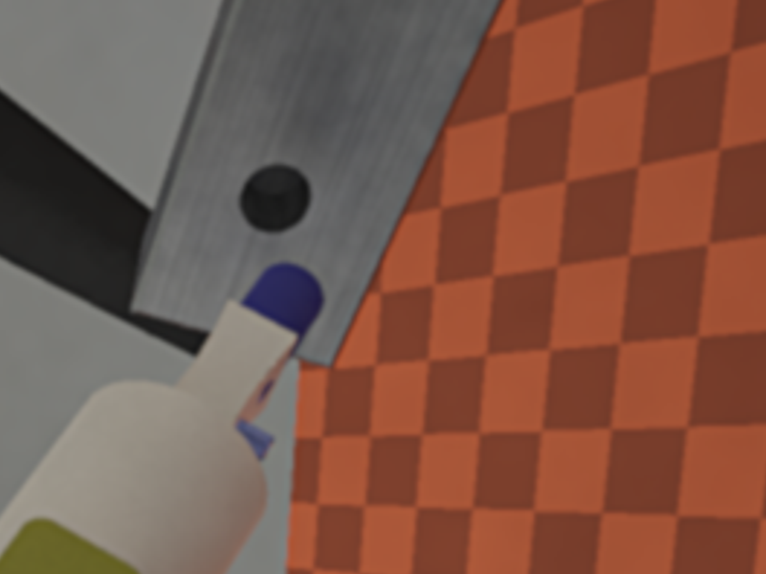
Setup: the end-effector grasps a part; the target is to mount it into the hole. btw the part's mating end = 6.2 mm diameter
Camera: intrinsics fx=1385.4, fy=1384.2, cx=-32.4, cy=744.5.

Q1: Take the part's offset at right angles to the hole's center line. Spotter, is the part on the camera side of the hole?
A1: No
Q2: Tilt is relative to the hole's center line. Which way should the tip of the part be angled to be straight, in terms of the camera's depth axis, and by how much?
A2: Away from the camera, 13°
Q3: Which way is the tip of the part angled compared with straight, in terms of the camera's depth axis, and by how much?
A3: Toward the camera, 13°
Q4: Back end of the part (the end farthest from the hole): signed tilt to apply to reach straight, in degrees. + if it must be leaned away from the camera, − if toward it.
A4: -13°
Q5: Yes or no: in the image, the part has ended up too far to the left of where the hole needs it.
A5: No
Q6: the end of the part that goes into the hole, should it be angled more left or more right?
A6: left
